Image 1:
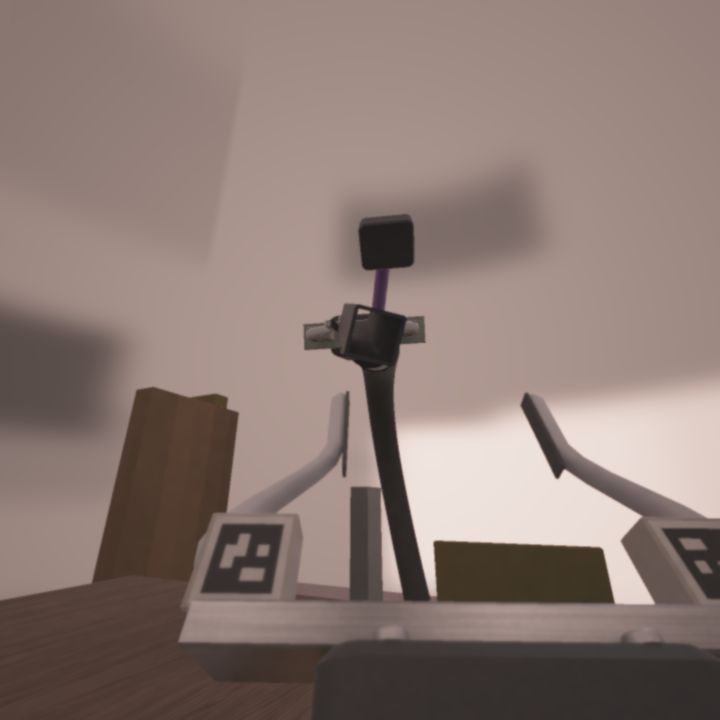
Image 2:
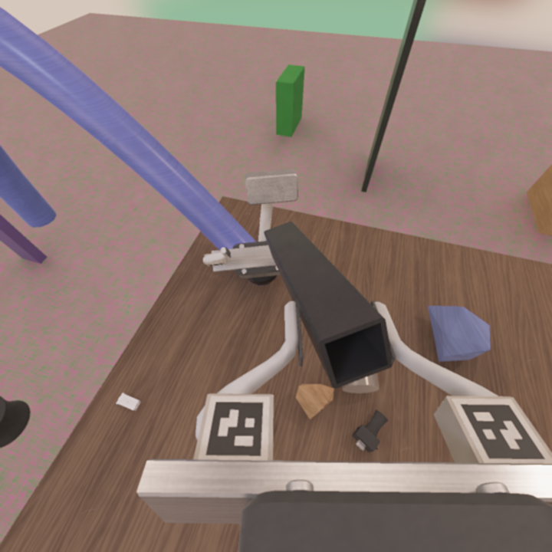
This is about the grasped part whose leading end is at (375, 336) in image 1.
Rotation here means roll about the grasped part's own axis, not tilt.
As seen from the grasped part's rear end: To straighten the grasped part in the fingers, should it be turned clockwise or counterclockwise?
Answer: clockwise
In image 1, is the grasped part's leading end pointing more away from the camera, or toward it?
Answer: toward
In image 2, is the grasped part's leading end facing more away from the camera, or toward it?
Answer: away
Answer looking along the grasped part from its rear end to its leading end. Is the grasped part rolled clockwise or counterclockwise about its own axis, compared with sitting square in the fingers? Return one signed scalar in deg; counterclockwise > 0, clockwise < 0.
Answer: +18.1
